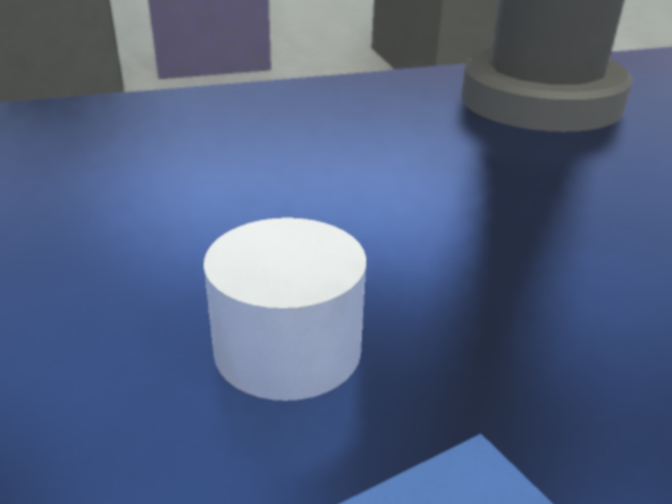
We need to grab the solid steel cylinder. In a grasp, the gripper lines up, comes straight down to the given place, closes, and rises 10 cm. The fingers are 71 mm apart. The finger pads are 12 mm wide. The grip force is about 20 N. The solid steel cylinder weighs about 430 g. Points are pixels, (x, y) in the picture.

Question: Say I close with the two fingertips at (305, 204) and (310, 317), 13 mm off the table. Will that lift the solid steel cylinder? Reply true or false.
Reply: false
